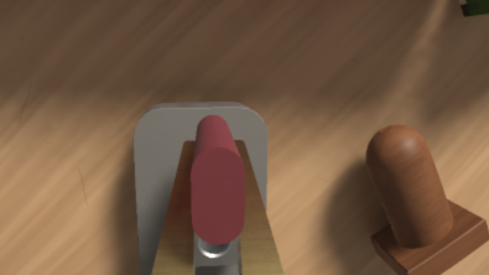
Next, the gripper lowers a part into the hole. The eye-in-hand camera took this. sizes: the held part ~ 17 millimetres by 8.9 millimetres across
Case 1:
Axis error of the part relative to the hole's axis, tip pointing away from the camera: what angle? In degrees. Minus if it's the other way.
+1
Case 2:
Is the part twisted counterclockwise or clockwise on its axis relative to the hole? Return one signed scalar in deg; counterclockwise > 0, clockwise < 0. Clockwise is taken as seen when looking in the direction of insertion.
0
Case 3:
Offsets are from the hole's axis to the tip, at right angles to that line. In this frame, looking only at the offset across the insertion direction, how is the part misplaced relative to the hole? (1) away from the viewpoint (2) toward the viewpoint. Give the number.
2
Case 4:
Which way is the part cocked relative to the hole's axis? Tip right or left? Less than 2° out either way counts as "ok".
right
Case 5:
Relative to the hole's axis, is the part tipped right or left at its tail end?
left
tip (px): (212, 145)
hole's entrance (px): (214, 228)
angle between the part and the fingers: 37°
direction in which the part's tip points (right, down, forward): [0.02, -0.13, 0.99]
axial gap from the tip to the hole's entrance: 2 mm
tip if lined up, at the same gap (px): (215, 230)
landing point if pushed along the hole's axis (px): (212, 144)
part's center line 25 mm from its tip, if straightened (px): (220, 164)
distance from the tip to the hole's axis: 25 mm
